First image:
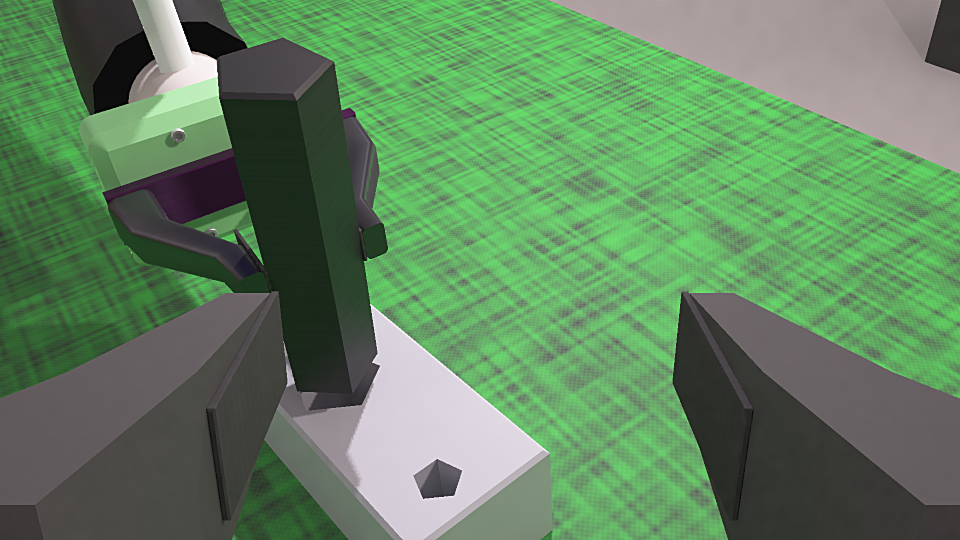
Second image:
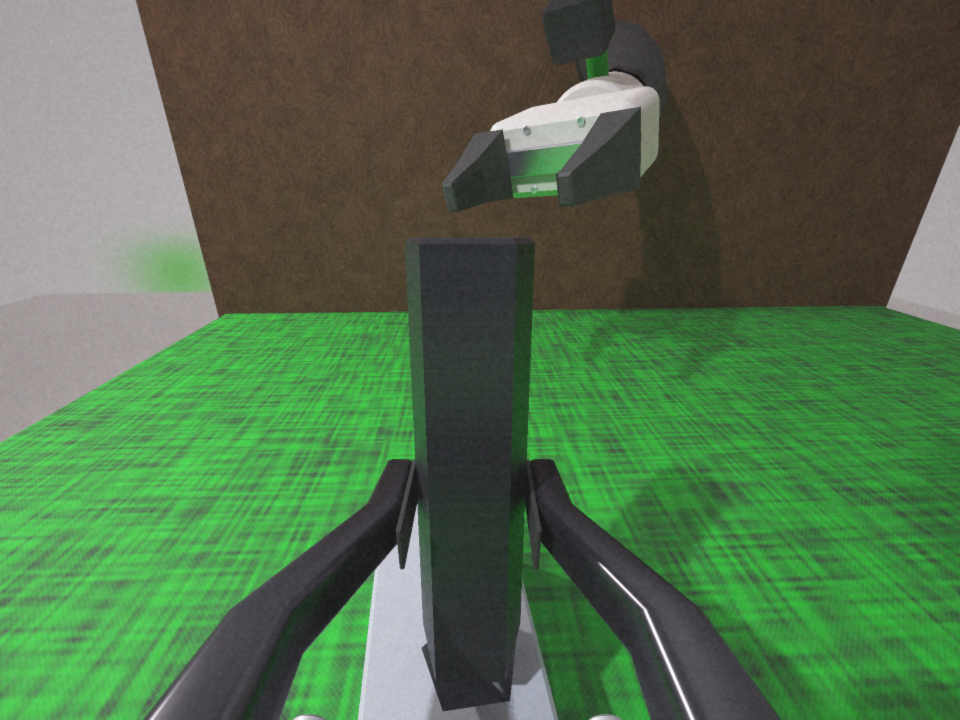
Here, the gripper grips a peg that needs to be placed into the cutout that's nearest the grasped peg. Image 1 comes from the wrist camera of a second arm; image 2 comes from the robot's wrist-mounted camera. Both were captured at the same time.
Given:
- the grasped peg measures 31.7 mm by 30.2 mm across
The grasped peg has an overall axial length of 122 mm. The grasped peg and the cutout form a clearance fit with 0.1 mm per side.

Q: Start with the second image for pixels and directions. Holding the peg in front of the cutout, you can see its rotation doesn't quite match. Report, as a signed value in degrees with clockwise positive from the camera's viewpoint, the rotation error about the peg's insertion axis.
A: +8 degrees
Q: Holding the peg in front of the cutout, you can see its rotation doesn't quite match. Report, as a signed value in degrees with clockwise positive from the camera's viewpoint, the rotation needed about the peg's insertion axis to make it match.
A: -8 degrees
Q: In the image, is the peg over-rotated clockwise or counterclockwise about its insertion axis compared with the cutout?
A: clockwise
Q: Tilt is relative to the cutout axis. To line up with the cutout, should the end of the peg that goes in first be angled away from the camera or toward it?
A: away
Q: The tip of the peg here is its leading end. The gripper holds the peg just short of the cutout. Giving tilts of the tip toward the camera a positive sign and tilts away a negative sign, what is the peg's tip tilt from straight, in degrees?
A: +7°
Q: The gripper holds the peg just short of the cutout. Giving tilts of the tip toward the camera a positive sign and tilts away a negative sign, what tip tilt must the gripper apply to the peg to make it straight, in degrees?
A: -7°
